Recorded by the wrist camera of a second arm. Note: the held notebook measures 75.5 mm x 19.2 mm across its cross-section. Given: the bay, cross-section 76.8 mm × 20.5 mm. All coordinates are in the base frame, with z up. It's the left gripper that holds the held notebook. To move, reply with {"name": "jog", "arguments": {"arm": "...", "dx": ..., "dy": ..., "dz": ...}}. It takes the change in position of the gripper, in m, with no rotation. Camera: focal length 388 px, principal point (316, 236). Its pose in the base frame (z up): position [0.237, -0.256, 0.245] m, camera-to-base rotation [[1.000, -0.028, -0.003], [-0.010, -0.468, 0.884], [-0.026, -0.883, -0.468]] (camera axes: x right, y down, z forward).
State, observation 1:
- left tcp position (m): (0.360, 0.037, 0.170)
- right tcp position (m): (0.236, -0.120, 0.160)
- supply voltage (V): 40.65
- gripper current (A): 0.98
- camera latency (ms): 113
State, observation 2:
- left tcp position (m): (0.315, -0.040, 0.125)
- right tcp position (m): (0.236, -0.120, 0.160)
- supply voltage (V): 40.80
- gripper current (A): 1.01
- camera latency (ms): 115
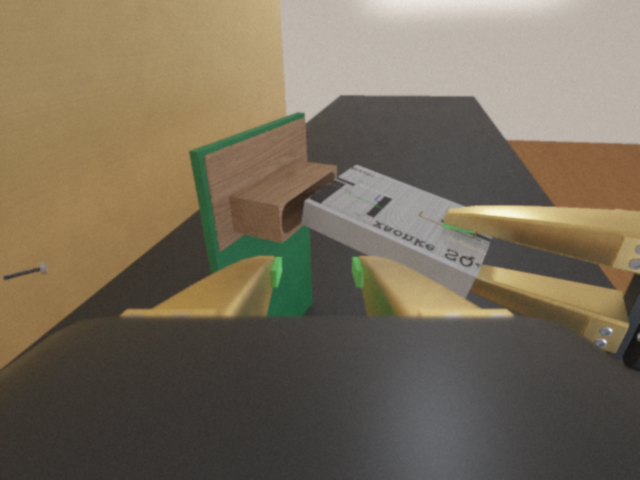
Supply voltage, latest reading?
40.80 V
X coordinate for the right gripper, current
0.236 m
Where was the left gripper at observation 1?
(0.360, 0.037, 0.170)
